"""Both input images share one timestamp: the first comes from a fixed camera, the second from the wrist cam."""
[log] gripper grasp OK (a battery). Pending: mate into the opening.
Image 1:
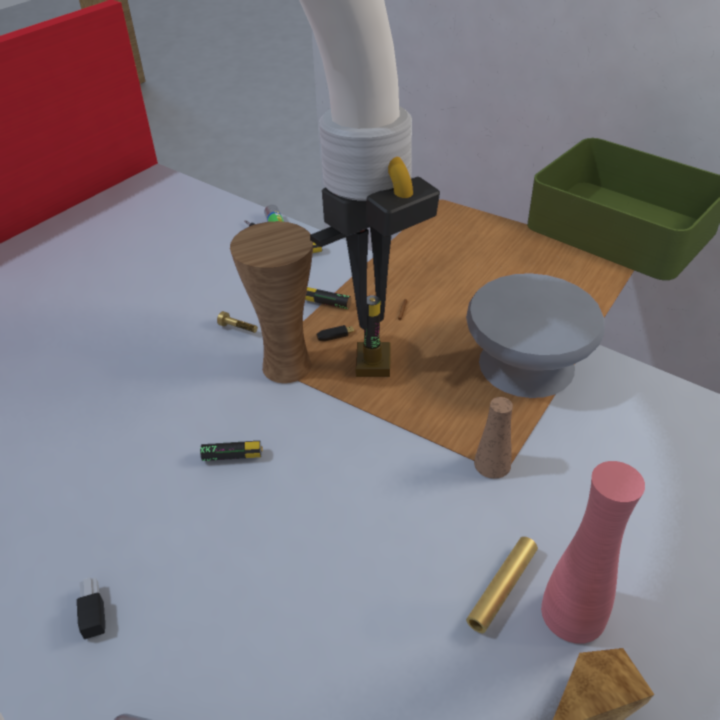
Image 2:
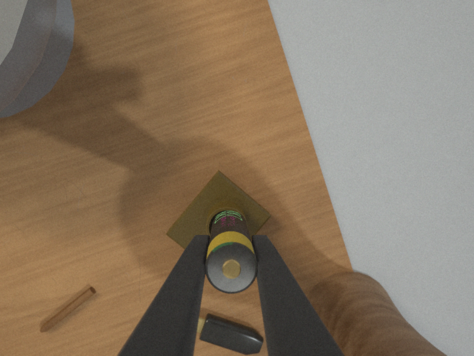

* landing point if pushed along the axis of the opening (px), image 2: (229, 226)
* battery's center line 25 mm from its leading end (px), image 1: (371, 322)
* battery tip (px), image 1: (371, 342)
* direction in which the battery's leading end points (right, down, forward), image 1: [0.00, 0.74, 0.67]
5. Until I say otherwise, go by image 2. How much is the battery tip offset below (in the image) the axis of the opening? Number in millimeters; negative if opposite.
-0.5
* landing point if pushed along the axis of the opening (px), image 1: (371, 344)
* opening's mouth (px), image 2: (226, 228)
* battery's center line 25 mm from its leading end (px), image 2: (230, 243)
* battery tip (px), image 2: (229, 227)
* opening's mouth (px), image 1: (372, 343)
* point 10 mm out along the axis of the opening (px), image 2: (227, 234)
